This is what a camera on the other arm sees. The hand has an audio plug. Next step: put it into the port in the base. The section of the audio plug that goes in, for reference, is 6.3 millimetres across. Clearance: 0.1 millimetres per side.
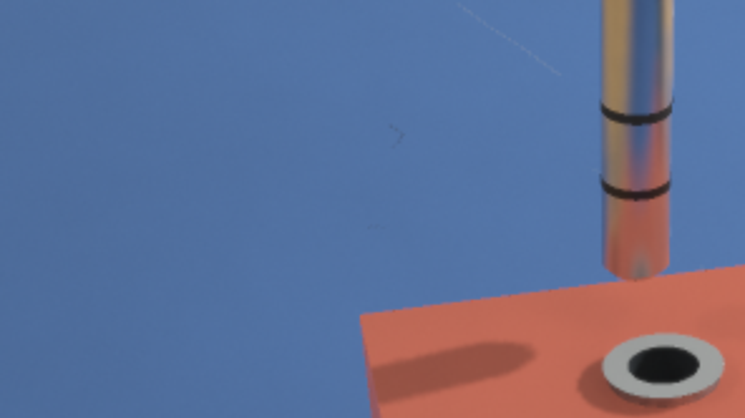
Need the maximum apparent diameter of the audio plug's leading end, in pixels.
48 px
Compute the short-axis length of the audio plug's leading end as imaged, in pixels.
25 px
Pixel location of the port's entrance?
x=663, y=365
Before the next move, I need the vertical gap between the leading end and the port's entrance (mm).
5.0 mm
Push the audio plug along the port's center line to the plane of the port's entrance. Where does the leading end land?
x=637, y=315
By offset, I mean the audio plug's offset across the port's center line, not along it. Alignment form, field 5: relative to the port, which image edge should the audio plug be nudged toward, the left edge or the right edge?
Right edge
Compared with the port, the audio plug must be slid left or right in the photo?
Right
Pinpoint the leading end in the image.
x=635, y=268
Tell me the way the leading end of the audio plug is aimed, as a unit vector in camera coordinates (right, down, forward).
[-0.01, 0.79, 0.62]
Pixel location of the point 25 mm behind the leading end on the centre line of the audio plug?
x=637, y=19
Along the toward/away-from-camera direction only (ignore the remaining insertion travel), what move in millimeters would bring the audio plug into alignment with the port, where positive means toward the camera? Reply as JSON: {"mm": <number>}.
{"mm": 9.1}
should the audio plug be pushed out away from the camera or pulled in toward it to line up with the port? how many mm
pulled in toward the camera, 9.1 mm
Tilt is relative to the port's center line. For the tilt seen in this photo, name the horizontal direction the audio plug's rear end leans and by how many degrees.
Right, 2°
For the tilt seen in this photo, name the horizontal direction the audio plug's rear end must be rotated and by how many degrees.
Left, 2°
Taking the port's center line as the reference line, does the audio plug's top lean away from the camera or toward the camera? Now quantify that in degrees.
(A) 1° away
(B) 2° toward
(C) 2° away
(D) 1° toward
B
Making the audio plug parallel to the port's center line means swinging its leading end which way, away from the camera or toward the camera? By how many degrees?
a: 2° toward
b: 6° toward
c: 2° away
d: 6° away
a
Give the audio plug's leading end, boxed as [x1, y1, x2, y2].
[611, 256, 659, 281]
